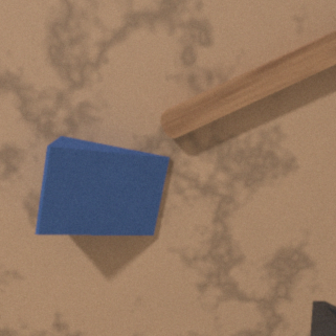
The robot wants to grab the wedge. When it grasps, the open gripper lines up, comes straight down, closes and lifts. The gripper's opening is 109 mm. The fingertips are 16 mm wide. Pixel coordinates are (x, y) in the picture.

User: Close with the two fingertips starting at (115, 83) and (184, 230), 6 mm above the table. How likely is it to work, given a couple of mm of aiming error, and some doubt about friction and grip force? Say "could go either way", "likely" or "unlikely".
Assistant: unlikely
